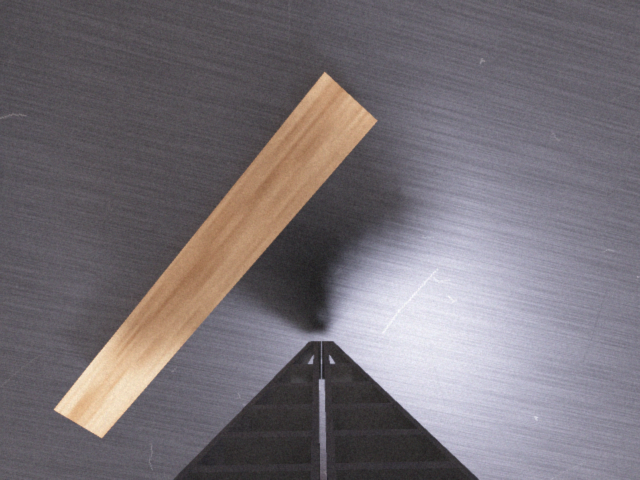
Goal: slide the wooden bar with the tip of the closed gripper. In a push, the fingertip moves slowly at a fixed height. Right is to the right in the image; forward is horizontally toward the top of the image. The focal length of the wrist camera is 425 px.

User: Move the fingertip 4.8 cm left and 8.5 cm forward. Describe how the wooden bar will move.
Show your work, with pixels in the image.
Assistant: The push goes from [321, 346] to [152, 90].
In the image, it goes mostly up.
The center of mass is at [206, 266]. Projected to the push's height, it's at [210, 260].
The push's line passes right of the center of mass.
Pushing up, right of the center of mass, turns it counterclockwise.
Answer: It slides, and turns counterclockwise by about 40° (seen from above).

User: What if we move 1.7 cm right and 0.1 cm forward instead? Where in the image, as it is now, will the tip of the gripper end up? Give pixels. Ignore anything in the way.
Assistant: [368, 344]

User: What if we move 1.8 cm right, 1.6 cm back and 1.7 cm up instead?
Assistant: [375, 417]

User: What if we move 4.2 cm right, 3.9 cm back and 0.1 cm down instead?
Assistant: [428, 432]
